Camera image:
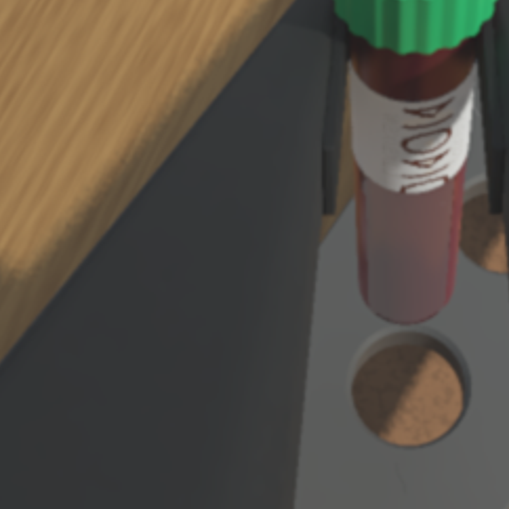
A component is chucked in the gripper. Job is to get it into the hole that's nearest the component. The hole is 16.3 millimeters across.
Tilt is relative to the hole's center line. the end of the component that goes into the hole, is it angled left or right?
right
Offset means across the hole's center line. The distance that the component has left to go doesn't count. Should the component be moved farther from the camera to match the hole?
No
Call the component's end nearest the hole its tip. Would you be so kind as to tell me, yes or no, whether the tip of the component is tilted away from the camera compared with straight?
Yes
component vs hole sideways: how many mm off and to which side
3 mm, left
